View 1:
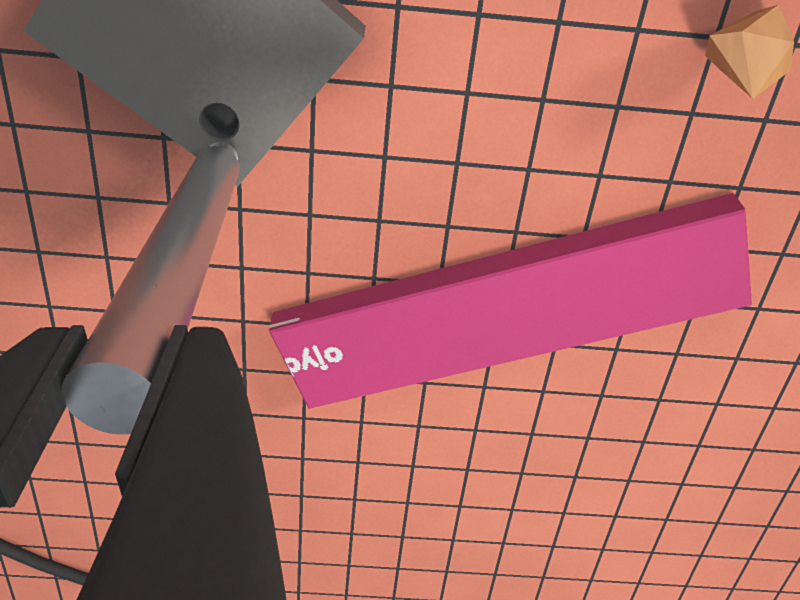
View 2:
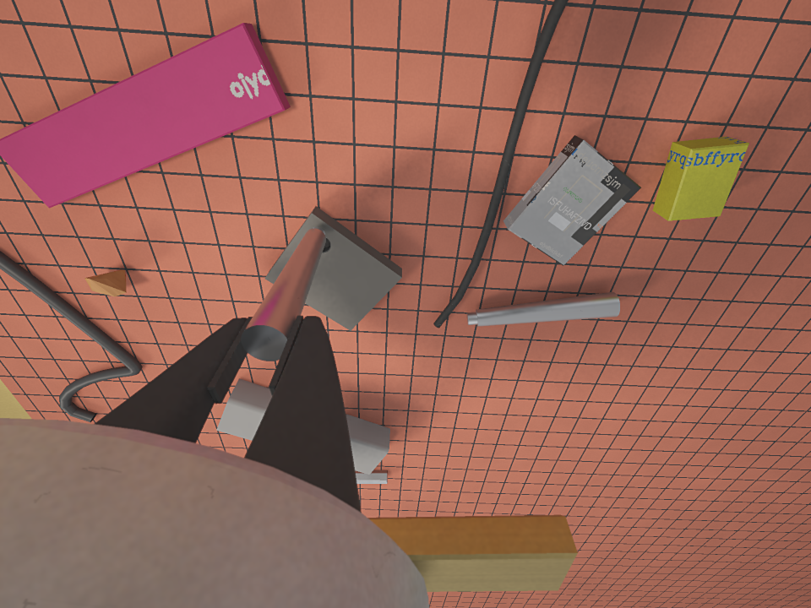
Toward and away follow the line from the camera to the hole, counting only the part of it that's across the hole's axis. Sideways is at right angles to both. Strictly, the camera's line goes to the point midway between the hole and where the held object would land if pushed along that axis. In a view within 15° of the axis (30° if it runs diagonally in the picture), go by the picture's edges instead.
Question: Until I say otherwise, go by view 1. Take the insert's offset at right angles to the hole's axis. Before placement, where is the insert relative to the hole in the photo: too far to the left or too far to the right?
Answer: It's too far to the right.
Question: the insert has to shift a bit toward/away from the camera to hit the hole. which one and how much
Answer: toward, 5 mm
